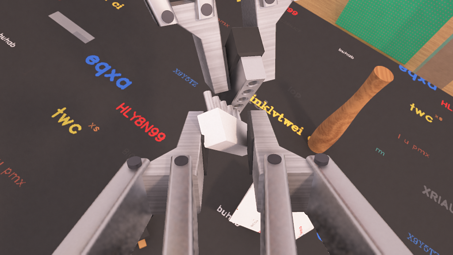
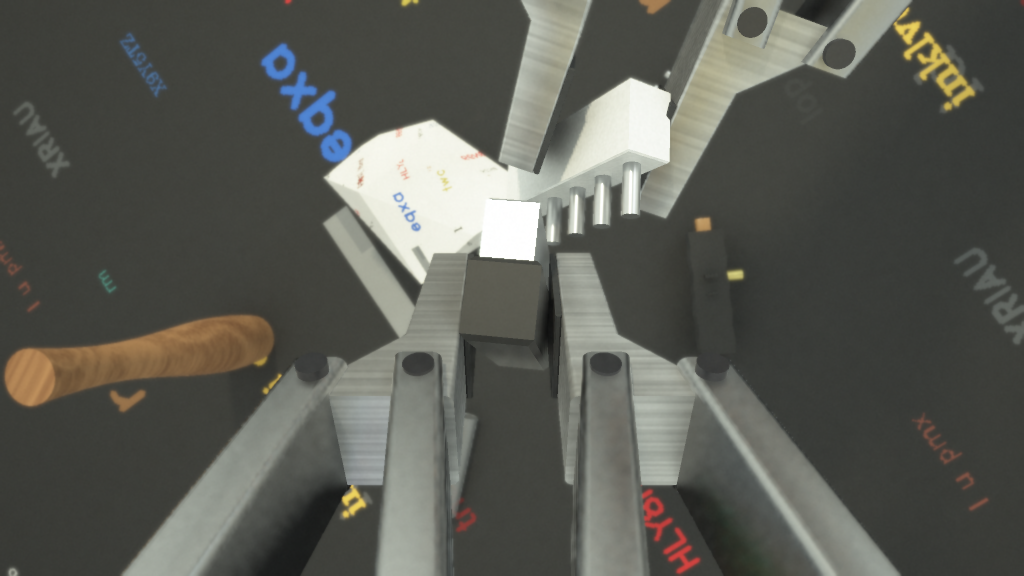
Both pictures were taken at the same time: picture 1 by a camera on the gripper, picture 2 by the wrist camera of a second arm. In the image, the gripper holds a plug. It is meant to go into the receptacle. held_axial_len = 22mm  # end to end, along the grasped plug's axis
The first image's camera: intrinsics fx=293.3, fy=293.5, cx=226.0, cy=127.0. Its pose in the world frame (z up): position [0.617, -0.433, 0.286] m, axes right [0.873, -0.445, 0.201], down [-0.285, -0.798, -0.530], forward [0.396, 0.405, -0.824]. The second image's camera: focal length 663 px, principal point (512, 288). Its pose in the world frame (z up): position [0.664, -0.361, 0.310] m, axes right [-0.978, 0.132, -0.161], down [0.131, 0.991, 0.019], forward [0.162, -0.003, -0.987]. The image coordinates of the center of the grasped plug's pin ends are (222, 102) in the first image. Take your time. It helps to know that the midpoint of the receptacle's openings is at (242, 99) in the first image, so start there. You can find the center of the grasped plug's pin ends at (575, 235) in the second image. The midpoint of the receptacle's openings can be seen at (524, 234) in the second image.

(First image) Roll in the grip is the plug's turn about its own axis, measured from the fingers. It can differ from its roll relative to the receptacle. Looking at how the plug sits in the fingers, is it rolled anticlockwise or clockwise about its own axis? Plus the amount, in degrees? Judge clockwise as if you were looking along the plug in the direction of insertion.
23° anticlockwise

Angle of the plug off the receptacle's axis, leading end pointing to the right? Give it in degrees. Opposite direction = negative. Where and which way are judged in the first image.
-3

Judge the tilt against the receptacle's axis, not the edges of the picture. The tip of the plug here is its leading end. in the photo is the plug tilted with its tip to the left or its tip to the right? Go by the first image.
left

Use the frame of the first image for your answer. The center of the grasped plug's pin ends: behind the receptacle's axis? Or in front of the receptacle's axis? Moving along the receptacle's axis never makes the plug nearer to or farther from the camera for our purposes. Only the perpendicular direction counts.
in front

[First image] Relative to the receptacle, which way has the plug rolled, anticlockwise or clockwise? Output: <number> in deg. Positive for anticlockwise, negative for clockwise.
36
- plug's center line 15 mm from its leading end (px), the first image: (230, 133)
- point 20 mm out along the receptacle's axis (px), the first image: (252, 140)
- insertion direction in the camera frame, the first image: [-0.20, -0.94, 0.28]
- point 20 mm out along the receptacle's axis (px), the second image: (534, 138)
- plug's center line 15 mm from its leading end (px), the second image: (579, 161)
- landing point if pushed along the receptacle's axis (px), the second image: (575, 237)
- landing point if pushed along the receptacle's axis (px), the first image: (222, 101)

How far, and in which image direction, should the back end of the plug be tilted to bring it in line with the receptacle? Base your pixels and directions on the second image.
3° to the right

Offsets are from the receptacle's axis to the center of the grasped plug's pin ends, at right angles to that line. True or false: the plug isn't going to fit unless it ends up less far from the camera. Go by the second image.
False
